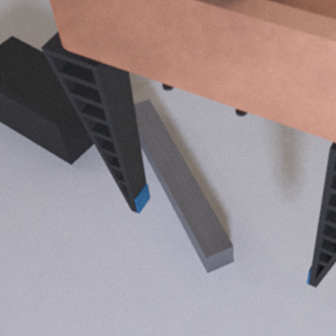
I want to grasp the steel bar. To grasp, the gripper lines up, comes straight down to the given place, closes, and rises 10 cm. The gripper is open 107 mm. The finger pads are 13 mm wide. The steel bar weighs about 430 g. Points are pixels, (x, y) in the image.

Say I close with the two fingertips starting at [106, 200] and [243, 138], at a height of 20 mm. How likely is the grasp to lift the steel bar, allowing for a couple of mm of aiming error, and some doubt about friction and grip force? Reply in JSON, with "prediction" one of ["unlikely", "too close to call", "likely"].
{"prediction": "too close to call"}
